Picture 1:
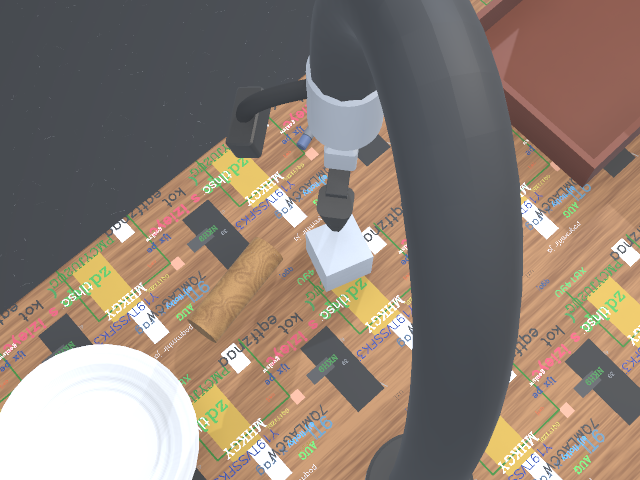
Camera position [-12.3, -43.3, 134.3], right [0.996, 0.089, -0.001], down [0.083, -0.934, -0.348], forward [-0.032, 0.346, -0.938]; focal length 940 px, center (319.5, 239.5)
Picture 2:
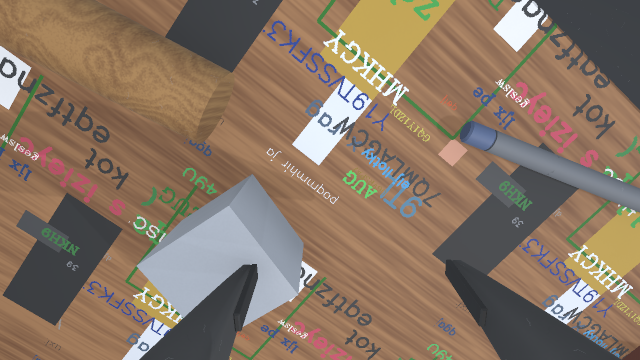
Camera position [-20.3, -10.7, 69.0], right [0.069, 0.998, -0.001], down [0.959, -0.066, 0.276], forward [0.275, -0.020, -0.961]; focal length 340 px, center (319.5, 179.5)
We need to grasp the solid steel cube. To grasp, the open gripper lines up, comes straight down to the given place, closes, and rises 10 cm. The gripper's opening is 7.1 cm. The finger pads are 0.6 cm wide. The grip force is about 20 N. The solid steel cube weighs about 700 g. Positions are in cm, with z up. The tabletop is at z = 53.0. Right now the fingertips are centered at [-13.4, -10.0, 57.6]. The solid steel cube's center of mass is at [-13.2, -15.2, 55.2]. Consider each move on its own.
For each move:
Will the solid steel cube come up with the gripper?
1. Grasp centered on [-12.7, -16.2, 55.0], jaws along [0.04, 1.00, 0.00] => No
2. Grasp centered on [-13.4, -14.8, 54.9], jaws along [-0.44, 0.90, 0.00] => Yes
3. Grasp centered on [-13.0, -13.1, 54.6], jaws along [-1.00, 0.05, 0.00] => No
